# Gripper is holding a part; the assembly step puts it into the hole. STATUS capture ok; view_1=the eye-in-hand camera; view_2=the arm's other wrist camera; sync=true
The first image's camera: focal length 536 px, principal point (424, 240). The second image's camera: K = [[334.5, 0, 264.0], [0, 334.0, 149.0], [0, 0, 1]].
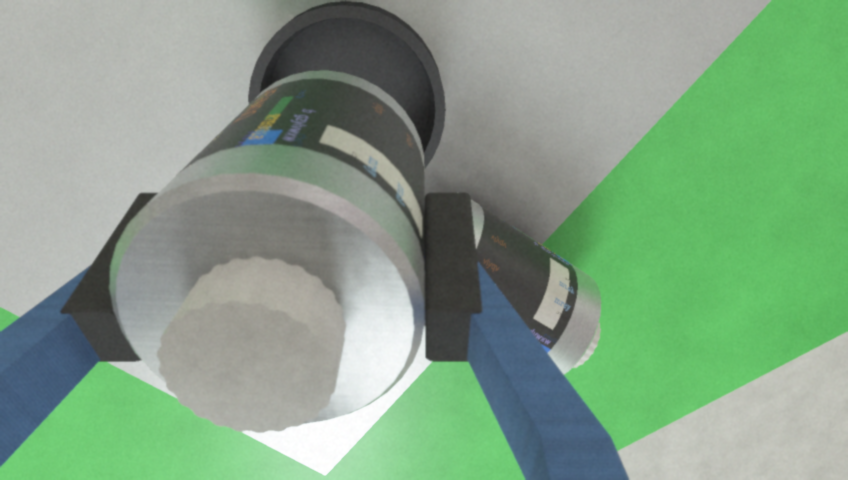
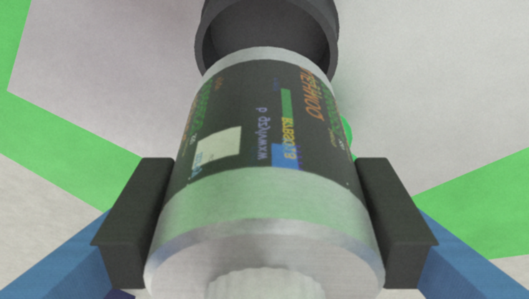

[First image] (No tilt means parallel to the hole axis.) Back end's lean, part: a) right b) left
b
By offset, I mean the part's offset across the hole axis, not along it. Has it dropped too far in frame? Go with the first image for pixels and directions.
Yes
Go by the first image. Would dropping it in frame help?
No
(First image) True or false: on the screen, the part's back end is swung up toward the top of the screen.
False
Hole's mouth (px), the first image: (348, 111)
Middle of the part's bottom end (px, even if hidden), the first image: (331, 164)
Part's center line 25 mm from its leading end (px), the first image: (317, 200)
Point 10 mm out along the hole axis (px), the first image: (347, 116)
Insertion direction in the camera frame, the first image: [-0.08, -0.38, 0.92]
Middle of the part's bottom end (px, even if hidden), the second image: (264, 110)
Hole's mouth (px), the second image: (265, 60)
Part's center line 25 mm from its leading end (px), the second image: (264, 152)
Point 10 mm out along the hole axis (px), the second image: (263, 72)
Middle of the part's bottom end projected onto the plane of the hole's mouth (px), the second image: (272, 47)
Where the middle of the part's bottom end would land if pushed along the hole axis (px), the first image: (340, 133)
